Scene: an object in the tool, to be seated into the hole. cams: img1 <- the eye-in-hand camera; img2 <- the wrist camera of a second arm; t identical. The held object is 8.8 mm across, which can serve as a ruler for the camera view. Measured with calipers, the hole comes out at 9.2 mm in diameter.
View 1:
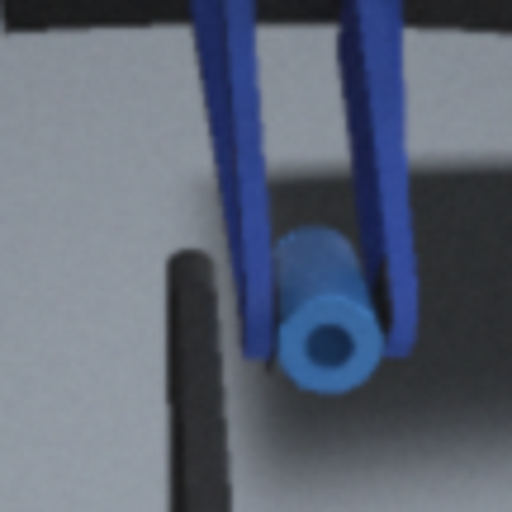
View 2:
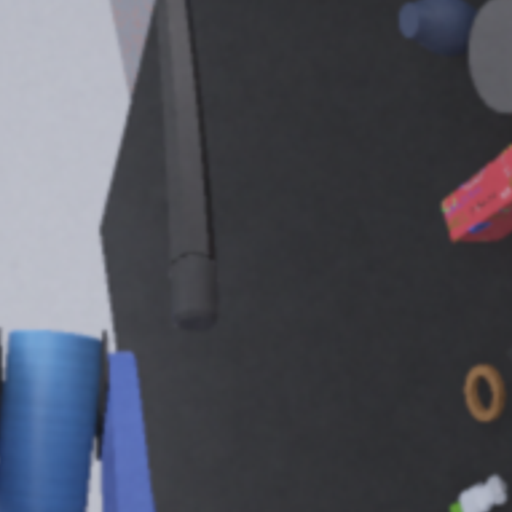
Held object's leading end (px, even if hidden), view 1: (190, 265)
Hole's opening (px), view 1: (329, 346)
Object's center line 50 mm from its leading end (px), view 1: (198, 452)
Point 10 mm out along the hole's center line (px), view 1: (333, 367)
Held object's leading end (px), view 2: (196, 324)
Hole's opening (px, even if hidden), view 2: (55, 336)
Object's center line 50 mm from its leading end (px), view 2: (183, 111)
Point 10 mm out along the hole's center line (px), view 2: (60, 287)
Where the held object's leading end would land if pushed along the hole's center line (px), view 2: (195, 339)
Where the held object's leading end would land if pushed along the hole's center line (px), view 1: (190, 260)
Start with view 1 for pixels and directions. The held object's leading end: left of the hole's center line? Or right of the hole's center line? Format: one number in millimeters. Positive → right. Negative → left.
-24
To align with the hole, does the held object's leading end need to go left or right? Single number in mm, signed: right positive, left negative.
24
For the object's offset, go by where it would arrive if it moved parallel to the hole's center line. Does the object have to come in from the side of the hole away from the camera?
No
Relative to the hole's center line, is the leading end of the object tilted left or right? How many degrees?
Left, 1.2°
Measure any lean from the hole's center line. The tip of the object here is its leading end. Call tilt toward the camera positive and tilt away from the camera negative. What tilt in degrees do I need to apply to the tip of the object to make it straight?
-15.7°
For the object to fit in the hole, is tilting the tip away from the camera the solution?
Yes
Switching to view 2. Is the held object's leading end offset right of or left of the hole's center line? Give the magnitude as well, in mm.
Right, 27 mm
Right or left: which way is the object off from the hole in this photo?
It's off to the right.
